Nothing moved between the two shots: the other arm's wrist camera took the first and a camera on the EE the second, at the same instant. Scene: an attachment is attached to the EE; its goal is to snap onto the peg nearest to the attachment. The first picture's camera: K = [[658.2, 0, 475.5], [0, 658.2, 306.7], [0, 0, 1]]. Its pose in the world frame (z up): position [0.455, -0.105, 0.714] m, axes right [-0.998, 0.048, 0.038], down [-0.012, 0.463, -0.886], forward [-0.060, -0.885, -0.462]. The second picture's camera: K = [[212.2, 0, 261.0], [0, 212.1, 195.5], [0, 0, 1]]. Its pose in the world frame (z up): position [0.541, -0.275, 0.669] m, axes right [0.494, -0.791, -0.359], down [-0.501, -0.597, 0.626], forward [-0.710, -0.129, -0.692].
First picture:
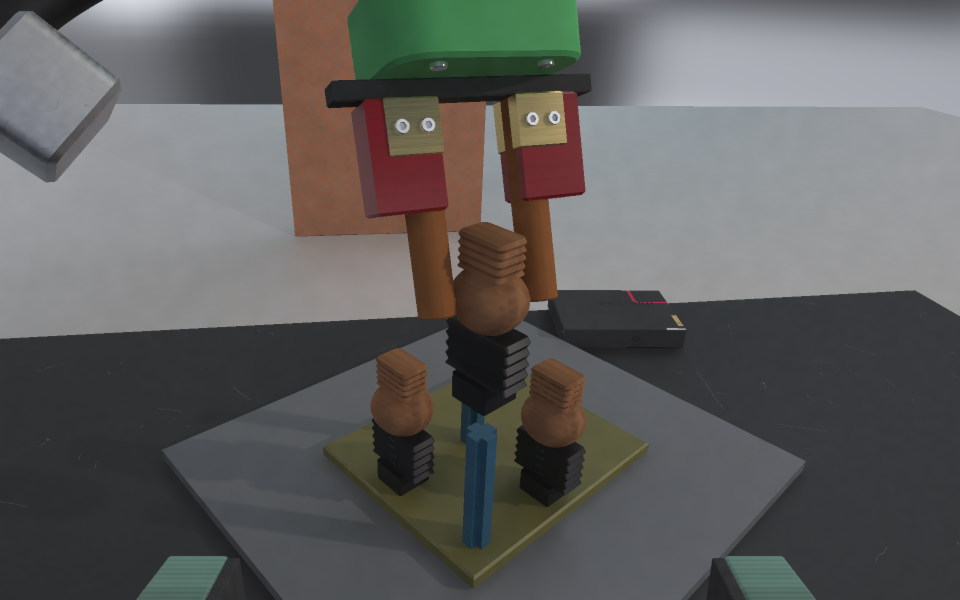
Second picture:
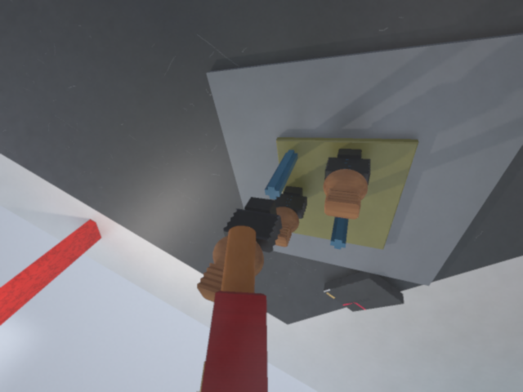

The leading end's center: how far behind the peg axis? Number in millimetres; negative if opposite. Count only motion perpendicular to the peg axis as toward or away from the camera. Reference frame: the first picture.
0.0
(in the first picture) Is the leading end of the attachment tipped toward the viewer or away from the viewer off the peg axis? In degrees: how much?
0 degrees
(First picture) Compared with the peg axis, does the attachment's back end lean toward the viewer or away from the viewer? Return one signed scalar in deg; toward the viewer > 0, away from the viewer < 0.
0
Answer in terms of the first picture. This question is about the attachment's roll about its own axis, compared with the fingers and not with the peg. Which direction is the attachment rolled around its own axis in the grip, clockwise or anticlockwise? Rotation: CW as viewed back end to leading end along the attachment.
anticlockwise
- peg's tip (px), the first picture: [481, 431]
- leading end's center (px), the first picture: [483, 397]
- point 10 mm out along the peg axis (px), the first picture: [483, 409]
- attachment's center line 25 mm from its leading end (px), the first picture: [487, 336]
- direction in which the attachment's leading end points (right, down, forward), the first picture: [-0.04, 0.89, 0.46]
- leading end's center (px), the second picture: [264, 207]
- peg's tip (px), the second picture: [272, 193]
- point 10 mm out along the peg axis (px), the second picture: [267, 202]
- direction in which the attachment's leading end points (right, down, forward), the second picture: [0.36, -0.63, 0.69]
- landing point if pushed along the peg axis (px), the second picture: [271, 193]
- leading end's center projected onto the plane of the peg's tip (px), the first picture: [481, 431]
